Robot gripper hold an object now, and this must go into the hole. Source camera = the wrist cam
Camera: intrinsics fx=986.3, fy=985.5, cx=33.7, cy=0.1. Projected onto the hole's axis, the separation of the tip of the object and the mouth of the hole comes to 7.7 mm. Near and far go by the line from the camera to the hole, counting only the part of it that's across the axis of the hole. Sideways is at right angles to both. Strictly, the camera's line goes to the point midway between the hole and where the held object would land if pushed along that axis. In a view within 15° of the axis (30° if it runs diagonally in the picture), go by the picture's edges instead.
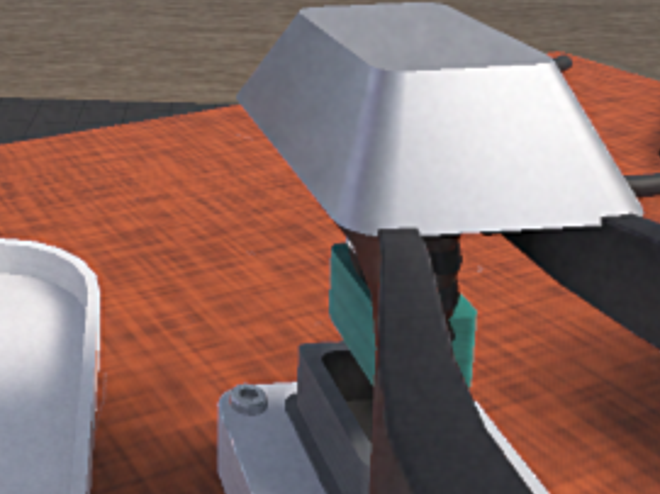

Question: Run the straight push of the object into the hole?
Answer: Yes. It's lined up and straight, so push it straight in.
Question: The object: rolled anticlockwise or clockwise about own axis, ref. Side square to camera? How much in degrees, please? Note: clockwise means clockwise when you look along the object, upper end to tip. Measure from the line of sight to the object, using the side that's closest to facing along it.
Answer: 25° anticlockwise
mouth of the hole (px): (392, 395)
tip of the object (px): (394, 352)
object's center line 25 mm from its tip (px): (403, 206)
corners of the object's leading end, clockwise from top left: (327, 315), (405, 310), (472, 394), (382, 400)
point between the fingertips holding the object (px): (391, 160)
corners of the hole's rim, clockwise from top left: (316, 352), (406, 346), (481, 446), (376, 453)
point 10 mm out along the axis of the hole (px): (395, 339)
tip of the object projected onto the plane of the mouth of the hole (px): (392, 395)
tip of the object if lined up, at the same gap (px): (394, 352)
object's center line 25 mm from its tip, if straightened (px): (403, 206)
